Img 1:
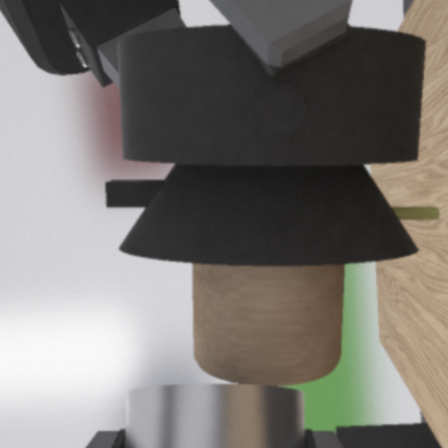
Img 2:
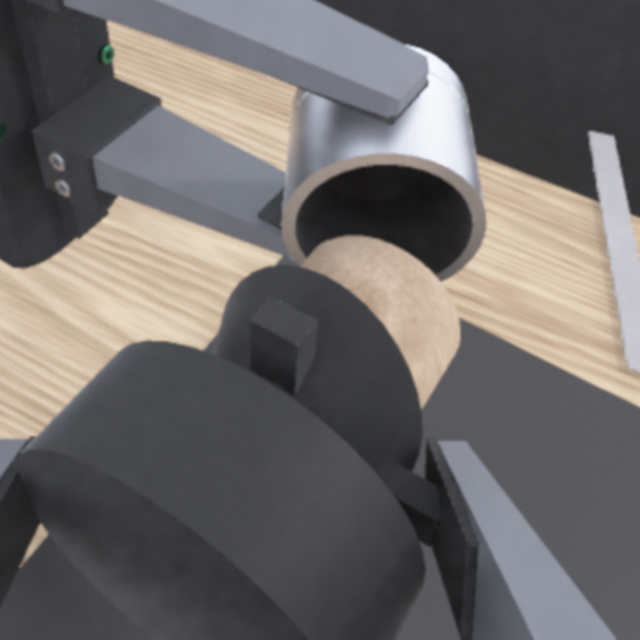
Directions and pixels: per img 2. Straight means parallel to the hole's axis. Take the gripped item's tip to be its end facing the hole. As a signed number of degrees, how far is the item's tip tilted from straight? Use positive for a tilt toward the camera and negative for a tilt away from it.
-4°

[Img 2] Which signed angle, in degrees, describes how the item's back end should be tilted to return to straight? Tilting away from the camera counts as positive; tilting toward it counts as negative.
+4°

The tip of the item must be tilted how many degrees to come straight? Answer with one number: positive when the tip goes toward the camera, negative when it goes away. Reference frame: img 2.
+4°

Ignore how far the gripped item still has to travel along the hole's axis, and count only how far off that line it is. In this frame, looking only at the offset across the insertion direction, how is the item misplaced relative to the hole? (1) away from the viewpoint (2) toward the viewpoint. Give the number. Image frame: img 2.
1

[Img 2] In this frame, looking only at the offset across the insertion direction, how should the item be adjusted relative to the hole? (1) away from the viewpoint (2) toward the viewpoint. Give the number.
2

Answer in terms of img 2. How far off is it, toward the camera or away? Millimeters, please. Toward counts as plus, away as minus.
-10 mm

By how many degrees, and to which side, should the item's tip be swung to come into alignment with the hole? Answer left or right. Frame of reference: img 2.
29 degrees, left

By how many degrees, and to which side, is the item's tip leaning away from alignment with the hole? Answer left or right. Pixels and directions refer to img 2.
29 degrees, right

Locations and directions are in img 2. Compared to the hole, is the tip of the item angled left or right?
Right.
